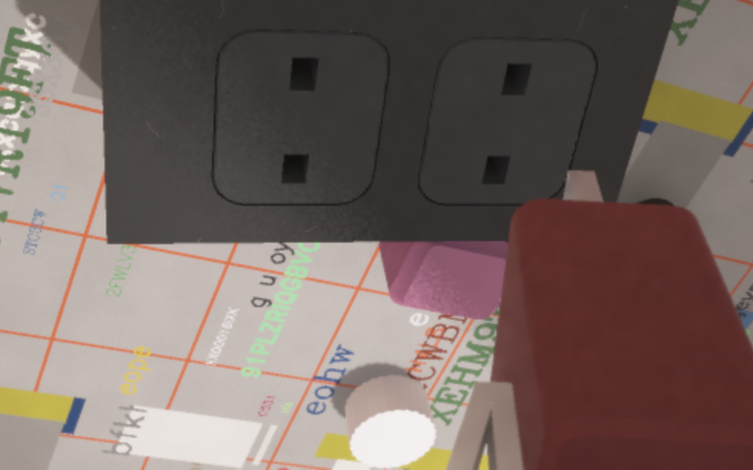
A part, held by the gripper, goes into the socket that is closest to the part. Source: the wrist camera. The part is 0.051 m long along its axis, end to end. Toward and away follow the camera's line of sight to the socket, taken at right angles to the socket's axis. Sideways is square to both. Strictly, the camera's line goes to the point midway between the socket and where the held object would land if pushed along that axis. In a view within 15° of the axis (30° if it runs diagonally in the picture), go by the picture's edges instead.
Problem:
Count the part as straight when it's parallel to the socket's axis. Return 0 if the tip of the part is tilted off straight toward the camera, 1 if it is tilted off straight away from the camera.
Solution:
1
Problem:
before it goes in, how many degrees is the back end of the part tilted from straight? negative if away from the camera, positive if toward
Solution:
+5°
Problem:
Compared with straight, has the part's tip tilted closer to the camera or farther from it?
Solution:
Farther from the camera.
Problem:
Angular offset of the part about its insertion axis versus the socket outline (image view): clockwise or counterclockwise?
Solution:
counterclockwise
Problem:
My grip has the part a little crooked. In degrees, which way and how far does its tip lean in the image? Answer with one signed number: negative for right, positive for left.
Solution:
-10°
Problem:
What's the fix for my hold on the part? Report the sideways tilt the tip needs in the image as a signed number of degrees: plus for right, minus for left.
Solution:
-10°
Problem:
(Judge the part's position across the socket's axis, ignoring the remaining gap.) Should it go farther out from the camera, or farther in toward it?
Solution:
Farther out from the camera, 3 mm.
